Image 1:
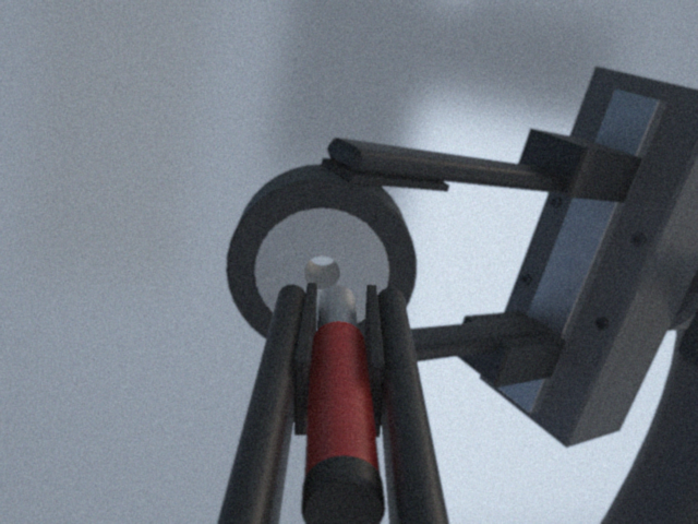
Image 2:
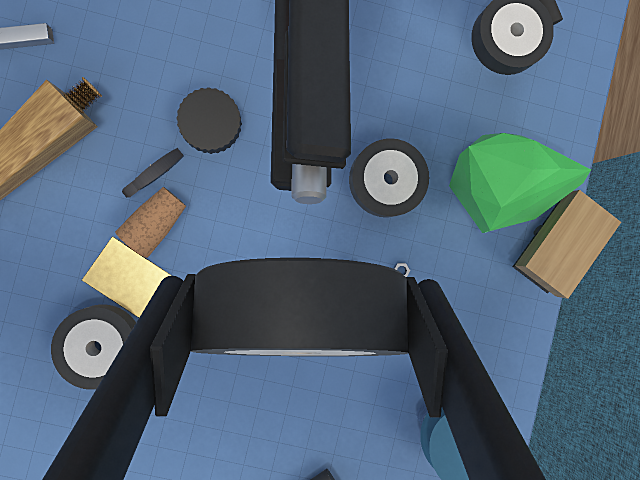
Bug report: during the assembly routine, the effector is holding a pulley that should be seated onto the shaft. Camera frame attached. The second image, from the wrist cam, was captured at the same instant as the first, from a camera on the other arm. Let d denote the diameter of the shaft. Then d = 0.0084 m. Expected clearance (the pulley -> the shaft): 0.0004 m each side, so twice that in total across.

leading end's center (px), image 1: (322, 273)
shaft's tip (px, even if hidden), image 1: (336, 300)
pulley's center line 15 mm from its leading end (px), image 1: (322, 253)
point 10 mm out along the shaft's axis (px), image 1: (336, 283)
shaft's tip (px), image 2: (308, 200)
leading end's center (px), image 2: (301, 277)
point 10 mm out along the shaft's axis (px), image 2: (308, 241)
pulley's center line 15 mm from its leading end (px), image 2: (300, 341)
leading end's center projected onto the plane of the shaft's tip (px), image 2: (302, 204)
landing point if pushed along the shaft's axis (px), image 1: (321, 302)

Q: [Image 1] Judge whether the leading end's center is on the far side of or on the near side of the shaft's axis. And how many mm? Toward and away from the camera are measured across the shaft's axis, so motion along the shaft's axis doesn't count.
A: far side, 0.6 mm

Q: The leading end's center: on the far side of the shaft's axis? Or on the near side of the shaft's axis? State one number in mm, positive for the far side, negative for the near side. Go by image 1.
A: +0.6
